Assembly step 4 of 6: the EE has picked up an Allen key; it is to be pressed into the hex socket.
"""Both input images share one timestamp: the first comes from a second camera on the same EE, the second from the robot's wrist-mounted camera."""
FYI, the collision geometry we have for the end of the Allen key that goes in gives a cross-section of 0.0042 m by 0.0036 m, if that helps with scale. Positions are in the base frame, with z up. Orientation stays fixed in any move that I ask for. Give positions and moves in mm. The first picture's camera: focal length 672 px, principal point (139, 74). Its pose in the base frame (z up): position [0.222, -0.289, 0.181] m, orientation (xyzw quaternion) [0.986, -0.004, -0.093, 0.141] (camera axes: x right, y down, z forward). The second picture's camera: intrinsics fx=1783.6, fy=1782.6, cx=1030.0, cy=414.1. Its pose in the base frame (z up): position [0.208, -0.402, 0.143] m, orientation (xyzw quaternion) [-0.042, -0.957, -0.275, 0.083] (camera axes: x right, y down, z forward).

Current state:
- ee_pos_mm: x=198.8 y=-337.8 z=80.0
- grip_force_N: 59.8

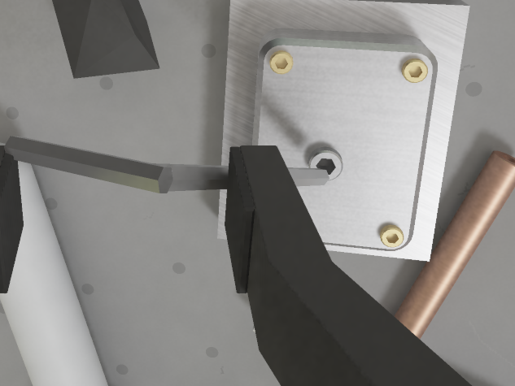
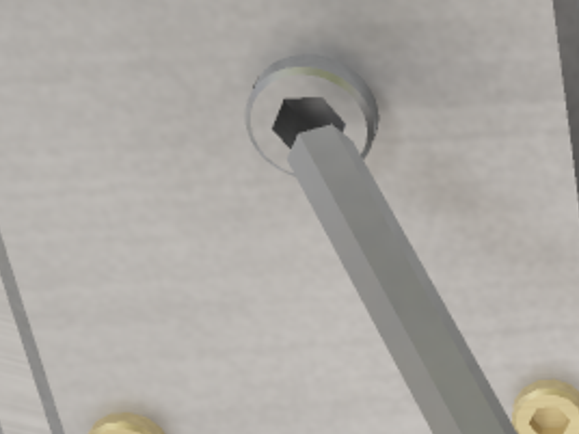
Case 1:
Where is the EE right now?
x=198.8 y=-337.8 z=80.0

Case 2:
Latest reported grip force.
59.8 N

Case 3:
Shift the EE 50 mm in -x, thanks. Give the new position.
x=148.8 y=-337.8 z=80.0

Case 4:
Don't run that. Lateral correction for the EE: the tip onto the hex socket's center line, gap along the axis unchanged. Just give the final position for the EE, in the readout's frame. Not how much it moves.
x=200.2 y=-337.3 z=80.0
